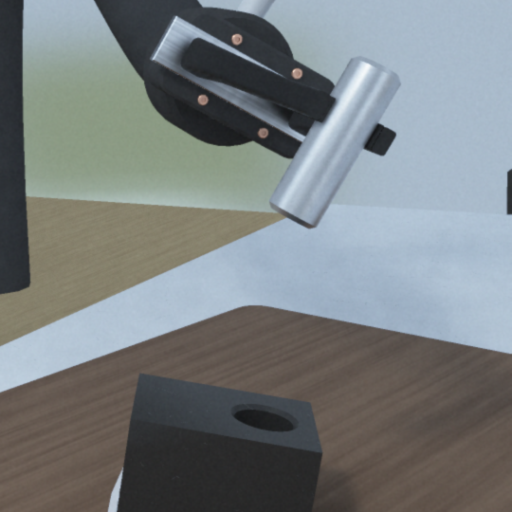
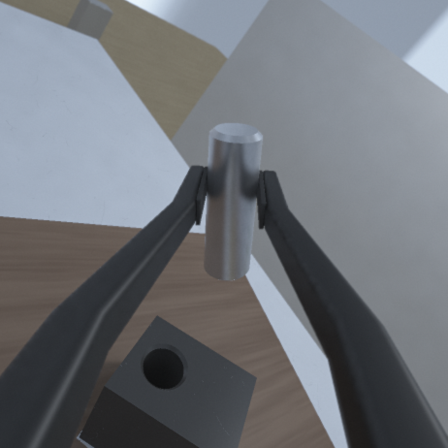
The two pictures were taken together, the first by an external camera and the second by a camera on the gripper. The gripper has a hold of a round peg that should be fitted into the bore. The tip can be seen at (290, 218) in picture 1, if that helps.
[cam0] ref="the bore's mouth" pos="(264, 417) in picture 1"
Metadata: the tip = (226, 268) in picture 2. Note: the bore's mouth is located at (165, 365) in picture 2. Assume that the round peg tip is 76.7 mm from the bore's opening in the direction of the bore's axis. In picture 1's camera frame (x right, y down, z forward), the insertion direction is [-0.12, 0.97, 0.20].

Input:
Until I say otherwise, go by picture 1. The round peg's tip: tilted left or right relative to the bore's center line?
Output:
Left
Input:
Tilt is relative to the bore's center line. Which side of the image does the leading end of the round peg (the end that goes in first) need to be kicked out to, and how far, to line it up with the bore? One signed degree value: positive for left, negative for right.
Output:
-20°
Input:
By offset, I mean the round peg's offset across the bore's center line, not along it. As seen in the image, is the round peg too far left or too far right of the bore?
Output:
Too far left
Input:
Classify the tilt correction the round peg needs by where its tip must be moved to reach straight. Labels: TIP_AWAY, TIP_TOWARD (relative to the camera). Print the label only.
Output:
TIP_AWAY
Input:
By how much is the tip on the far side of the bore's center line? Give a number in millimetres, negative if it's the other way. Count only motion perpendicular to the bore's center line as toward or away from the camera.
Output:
6.7
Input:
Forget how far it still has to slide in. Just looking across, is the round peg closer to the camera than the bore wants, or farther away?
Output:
farther away
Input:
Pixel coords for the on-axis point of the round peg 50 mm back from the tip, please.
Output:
(358, 100)
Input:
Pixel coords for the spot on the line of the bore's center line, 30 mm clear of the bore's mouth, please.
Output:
(277, 343)
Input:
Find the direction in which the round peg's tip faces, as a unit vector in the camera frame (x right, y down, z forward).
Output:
[-0.47, 0.87, 0.14]
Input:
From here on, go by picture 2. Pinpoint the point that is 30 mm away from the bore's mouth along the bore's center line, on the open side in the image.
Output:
(187, 326)
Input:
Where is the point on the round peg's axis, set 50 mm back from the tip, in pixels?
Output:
(234, 163)
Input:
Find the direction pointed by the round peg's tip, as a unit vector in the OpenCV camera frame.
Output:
[-0.09, 0.92, 0.37]
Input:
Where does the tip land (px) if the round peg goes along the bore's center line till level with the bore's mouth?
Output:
(162, 379)
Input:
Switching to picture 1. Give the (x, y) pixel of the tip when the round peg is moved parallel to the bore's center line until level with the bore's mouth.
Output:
(257, 409)
